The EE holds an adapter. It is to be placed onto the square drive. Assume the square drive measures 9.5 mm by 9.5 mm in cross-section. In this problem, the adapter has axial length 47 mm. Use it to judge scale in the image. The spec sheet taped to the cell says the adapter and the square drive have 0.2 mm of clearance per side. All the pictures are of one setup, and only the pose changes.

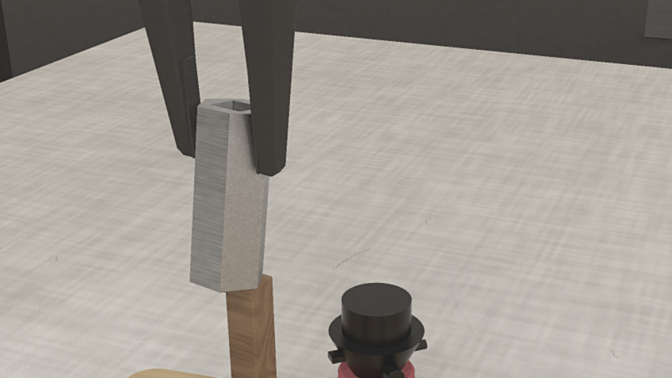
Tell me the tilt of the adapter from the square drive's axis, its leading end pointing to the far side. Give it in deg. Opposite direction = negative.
-6

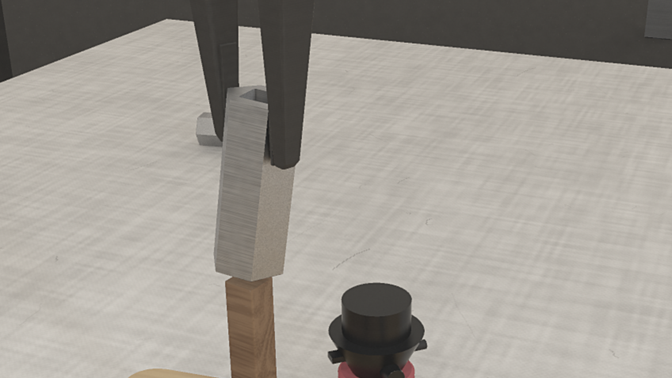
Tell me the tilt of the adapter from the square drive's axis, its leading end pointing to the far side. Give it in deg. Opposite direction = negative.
0

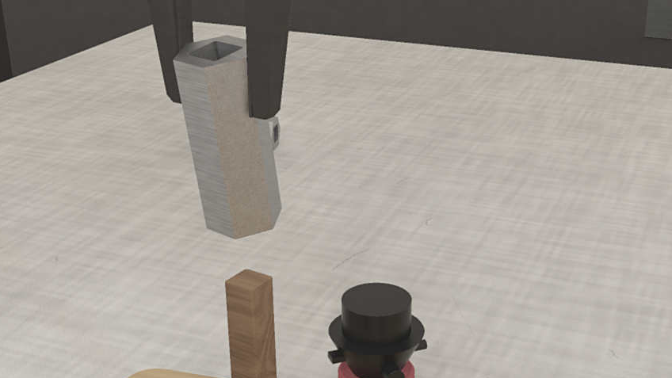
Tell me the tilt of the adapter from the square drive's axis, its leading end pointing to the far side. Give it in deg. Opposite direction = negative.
6

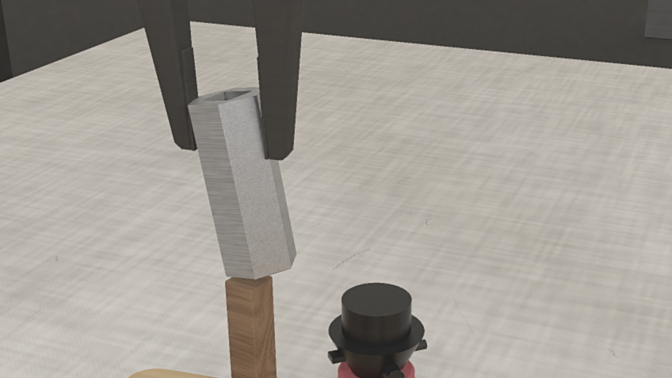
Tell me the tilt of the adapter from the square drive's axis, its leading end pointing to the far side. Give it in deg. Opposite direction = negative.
-7

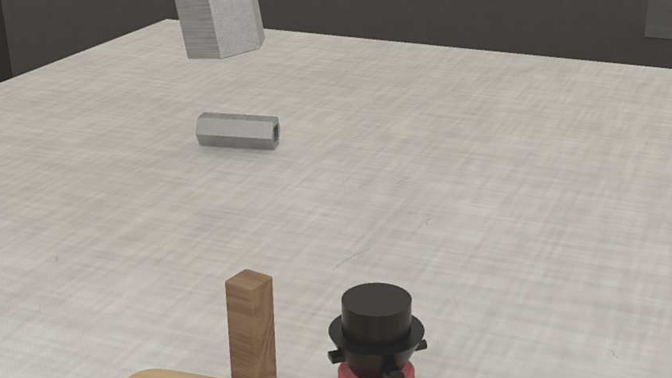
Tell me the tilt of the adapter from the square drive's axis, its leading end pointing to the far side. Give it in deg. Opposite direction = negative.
-2

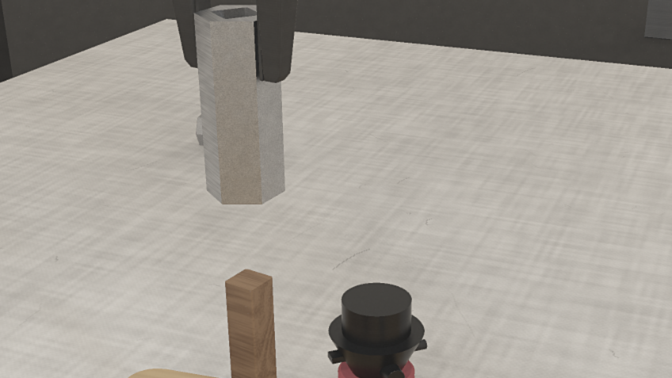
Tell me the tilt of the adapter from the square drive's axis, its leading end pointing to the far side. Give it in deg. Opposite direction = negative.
0

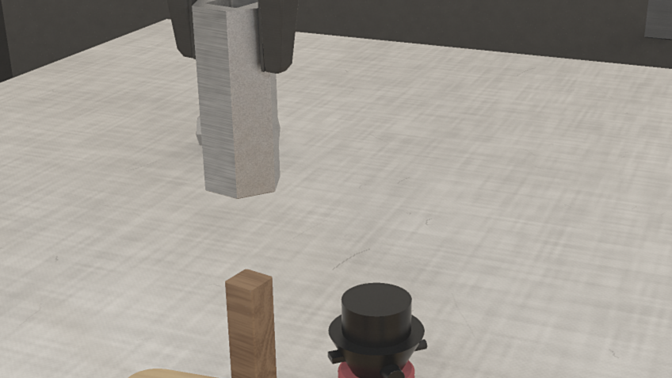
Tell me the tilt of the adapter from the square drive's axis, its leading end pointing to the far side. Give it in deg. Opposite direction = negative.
0

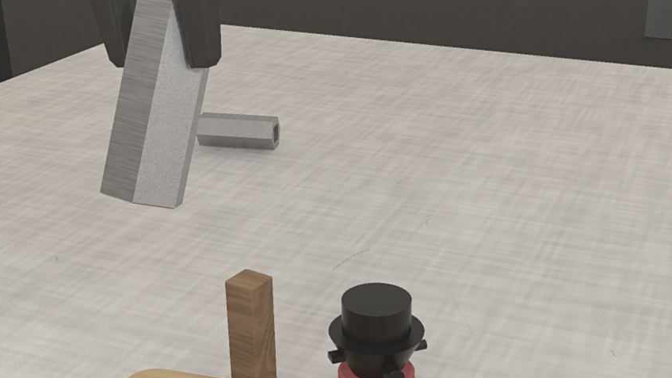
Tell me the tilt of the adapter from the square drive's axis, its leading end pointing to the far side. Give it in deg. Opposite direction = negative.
-15
